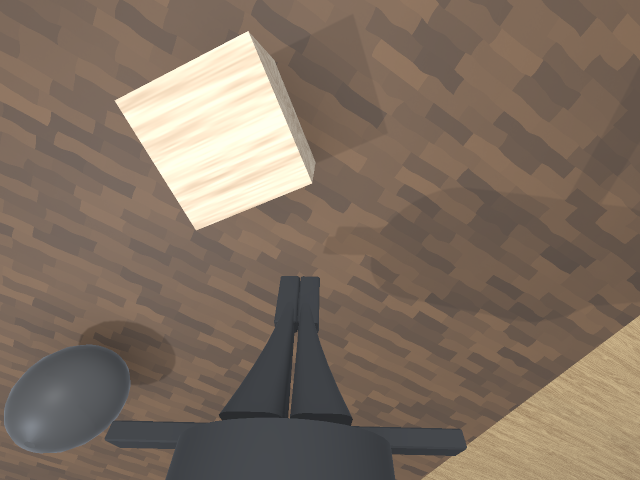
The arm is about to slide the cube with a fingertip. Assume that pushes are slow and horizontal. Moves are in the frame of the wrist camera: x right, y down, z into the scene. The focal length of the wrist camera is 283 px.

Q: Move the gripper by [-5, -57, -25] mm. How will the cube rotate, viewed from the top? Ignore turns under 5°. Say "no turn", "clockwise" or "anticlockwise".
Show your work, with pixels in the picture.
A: The push goes from [300, 282] to [286, 162].
In the picture, it goes mostly up.
The center of mass is at [238, 138]. Projected to the push's height, it's at [228, 141].
The push's line passes right of the center of mass.
Pushing up, right of the center of mass, turns it counterclockwise.
Answer: anticlockwise

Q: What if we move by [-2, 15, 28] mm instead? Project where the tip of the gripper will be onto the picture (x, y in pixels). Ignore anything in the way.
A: [300, 298]
